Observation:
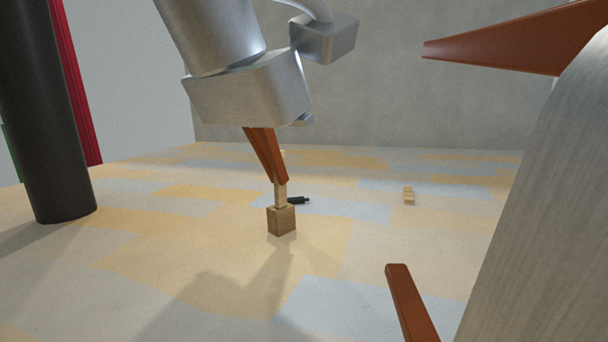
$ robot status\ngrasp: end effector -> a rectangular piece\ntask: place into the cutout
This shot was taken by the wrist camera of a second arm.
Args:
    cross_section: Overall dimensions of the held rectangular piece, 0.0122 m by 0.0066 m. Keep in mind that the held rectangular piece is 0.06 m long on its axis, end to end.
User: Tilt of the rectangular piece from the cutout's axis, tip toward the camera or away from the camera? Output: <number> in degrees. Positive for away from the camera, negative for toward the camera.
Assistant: -2

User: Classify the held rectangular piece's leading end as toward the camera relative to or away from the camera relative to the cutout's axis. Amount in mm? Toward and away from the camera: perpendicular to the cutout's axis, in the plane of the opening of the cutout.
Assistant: Hard to tell from this view: probably between 13.0 mm toward and 1.0 mm toward. A closer look or another angle would help.

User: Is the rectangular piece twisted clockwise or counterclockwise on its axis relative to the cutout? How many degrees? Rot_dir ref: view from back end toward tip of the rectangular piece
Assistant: Hard to tell from this view: probably between 27° clockwise and 14° counterclockwise. A closer look or another angle would help.

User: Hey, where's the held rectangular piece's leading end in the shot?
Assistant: (281,206)

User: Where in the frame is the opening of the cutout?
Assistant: (280,206)

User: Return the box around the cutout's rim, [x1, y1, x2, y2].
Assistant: [273, 203, 287, 209]

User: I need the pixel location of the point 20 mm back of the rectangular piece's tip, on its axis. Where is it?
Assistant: (280,188)

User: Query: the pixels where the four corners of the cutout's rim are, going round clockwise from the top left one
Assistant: (273,207), (282,203), (287,205), (277,209)

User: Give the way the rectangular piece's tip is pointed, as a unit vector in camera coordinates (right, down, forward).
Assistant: [0.02, 0.97, 0.23]

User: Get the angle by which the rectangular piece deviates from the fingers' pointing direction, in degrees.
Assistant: 24°

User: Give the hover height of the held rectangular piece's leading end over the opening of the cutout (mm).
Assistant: 2.0 mm

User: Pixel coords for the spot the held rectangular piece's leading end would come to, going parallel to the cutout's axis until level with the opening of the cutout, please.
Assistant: (281,207)
